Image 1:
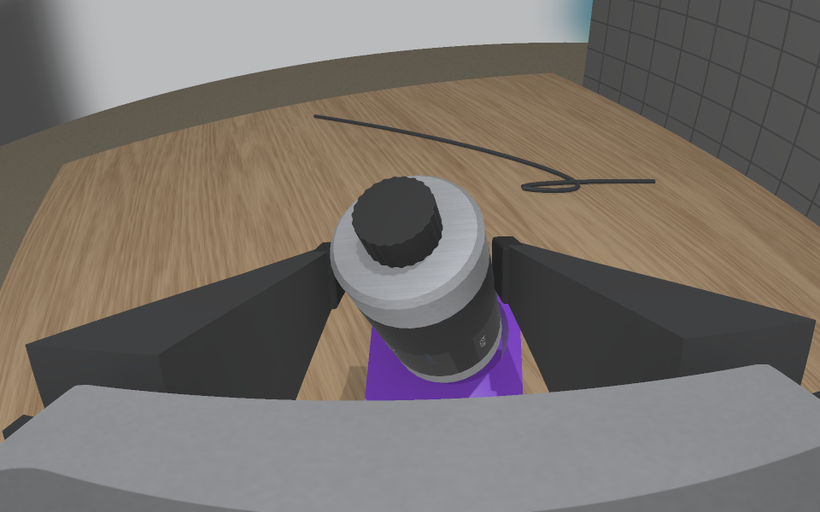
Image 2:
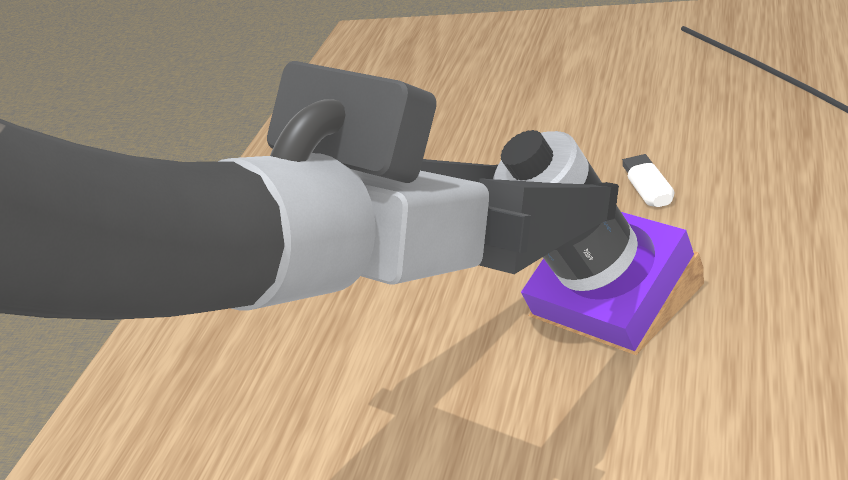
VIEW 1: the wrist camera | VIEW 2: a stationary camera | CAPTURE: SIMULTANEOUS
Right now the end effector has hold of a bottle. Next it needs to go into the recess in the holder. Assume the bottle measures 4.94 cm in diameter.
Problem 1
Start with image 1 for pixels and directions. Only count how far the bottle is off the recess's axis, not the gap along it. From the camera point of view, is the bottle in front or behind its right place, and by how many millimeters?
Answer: In front, 4.2 mm
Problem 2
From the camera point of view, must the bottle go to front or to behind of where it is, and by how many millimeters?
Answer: To behind, 4.2 mm
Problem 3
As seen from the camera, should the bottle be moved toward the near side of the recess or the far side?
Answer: far
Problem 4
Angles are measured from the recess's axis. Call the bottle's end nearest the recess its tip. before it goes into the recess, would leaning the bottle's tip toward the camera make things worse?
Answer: no
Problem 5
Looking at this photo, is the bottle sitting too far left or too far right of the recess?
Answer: It's sitting too far left.
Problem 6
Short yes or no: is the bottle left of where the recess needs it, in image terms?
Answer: Yes
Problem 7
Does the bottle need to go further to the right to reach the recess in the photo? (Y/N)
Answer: Y
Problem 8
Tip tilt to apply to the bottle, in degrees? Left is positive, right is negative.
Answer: +12°
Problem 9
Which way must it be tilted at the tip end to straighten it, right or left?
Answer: left
